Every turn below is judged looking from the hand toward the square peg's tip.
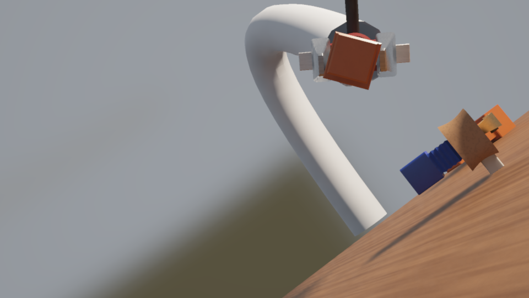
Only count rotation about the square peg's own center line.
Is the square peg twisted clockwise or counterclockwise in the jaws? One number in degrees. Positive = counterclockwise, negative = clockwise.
19
